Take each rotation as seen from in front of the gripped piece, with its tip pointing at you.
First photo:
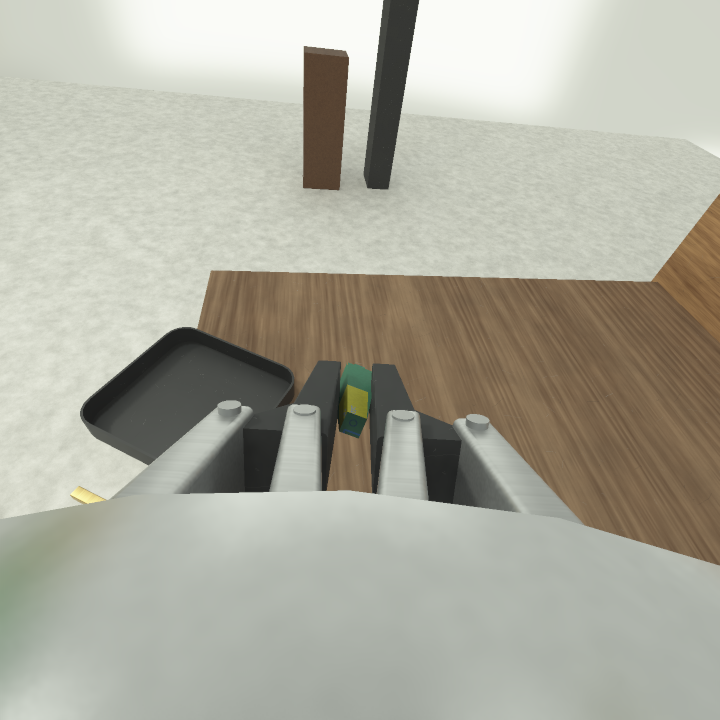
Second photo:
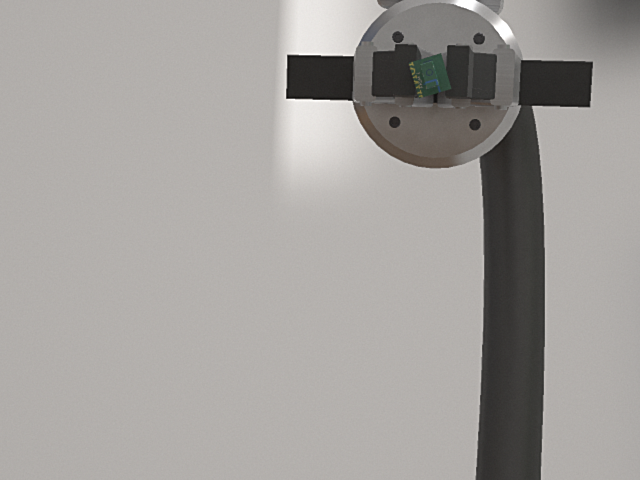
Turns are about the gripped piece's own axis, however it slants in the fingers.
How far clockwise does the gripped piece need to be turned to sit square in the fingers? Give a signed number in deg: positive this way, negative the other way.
18
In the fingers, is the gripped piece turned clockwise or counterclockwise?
counterclockwise
